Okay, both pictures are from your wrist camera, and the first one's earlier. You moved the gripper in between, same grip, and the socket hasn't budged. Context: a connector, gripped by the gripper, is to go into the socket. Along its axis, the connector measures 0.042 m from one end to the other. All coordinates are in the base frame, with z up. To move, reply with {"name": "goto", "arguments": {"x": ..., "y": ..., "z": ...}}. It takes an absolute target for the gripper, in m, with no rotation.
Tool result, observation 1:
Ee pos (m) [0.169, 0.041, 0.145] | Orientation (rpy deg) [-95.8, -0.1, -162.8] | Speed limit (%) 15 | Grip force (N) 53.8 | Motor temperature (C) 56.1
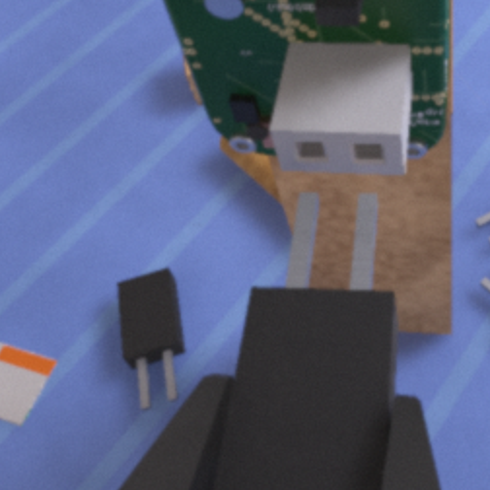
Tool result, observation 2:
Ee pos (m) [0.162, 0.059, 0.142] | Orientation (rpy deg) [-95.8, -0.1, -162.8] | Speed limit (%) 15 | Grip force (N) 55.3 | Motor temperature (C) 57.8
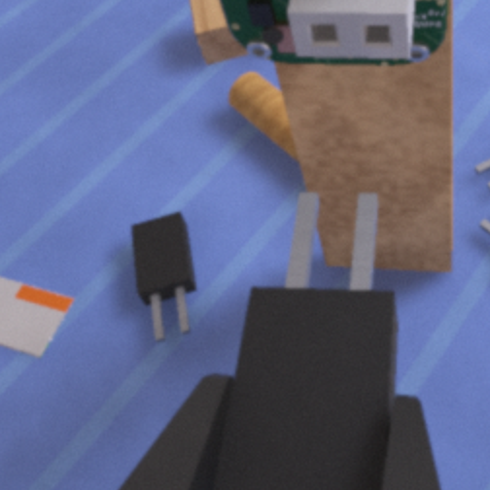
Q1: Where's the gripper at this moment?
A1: [0.162, 0.059, 0.142]

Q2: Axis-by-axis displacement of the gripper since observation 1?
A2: [-0.007, 0.018, -0.003]
